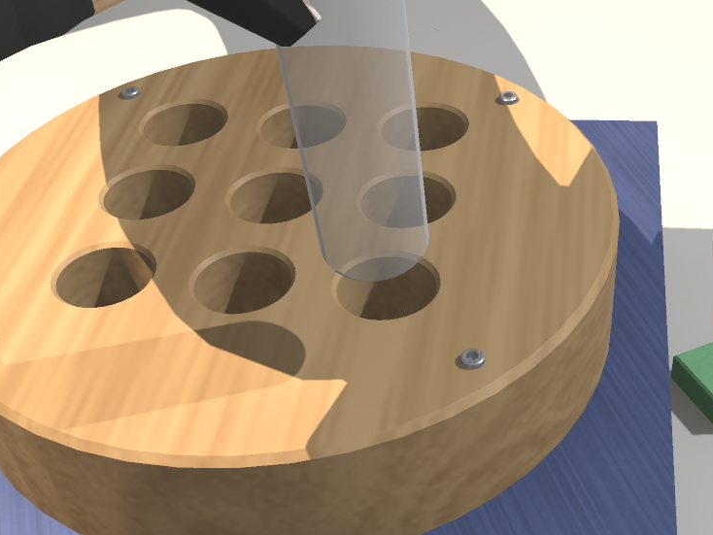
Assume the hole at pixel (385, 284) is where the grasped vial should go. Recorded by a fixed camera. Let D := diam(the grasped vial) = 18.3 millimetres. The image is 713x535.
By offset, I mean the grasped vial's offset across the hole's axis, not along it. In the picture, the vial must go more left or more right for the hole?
More right
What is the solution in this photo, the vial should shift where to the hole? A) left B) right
B
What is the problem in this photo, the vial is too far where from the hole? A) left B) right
A
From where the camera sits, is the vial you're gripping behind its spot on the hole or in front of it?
In front
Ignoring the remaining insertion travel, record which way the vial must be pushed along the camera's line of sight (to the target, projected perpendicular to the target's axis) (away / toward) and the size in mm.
Away, 16.9 mm
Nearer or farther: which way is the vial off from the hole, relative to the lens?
Nearer
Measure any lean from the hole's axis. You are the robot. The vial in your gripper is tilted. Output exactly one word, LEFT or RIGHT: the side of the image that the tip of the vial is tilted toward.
RIGHT
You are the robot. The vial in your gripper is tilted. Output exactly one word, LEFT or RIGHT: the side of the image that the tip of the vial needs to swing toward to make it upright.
LEFT
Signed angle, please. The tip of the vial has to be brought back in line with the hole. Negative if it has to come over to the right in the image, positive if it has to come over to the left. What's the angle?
2°
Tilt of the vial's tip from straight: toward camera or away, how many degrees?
Away, 10°
